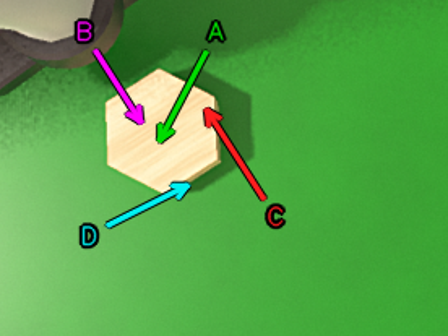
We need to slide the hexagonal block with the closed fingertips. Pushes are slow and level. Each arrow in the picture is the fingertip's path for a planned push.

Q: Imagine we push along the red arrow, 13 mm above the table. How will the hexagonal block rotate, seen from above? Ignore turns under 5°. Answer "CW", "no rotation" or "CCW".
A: CCW
